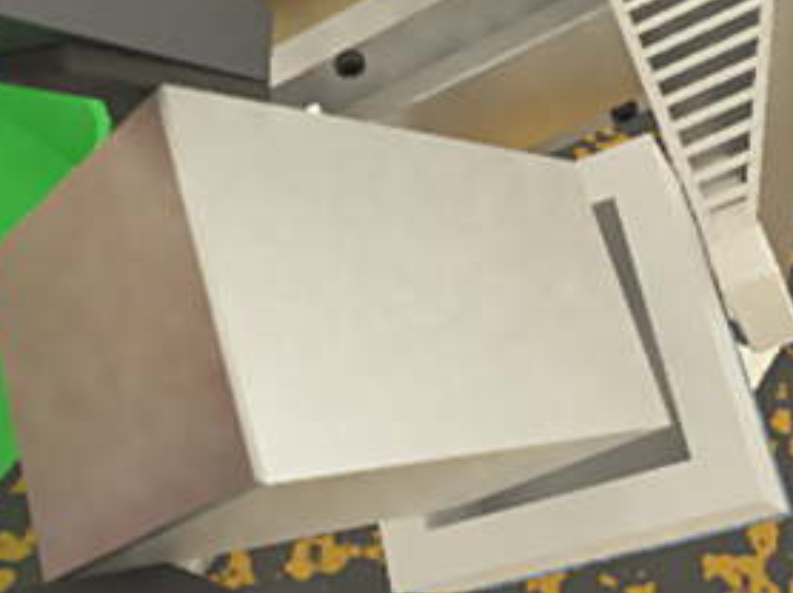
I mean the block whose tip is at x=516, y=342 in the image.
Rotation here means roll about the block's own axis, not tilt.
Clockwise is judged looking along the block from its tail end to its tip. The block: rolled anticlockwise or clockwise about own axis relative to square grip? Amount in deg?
27.6° anticlockwise
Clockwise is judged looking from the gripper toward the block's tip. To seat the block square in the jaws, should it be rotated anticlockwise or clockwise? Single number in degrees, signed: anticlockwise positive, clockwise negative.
-27.6
